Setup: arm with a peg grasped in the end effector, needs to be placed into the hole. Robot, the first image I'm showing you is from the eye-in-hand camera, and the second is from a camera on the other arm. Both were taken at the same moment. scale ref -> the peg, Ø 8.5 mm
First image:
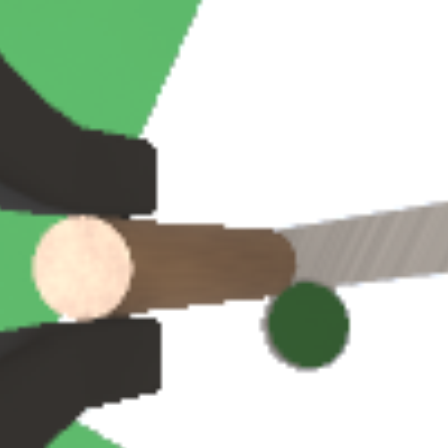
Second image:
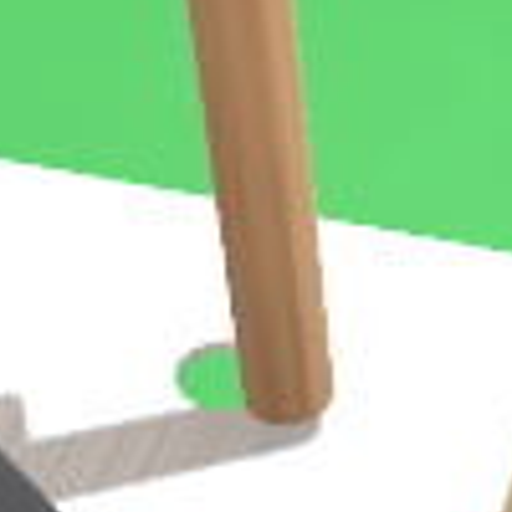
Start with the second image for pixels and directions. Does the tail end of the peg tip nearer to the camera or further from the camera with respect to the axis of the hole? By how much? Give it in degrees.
nearer, 1 deg
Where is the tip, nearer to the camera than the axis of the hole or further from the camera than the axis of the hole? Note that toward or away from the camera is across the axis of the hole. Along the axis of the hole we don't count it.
nearer
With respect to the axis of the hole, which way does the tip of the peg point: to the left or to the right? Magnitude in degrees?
right, 6 deg
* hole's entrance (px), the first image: (305, 325)
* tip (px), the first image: (261, 263)
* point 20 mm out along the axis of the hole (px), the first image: (249, 333)
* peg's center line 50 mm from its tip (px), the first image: (135, 266)
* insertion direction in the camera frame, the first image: [0.47, 0.04, 0.88]
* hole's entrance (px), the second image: (229, 371)
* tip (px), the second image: (288, 393)
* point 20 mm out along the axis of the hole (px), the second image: (226, 196)
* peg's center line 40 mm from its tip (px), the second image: (242, 19)
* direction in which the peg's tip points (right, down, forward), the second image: [0.12, 0.59, 0.80]
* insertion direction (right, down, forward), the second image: [0.02, 0.61, 0.79]
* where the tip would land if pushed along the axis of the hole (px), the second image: (288, 417)
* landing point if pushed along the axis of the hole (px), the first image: (269, 263)
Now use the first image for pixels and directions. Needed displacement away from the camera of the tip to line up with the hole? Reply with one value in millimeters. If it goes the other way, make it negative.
-4
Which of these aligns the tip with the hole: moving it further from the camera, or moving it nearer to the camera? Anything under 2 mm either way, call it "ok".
nearer
